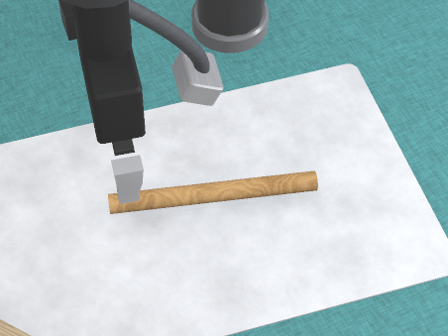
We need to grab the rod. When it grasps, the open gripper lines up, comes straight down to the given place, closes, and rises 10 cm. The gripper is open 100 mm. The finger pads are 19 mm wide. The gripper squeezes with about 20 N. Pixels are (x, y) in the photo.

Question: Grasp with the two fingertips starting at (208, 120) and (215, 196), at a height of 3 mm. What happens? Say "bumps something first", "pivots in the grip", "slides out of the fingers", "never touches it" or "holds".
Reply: bumps something first
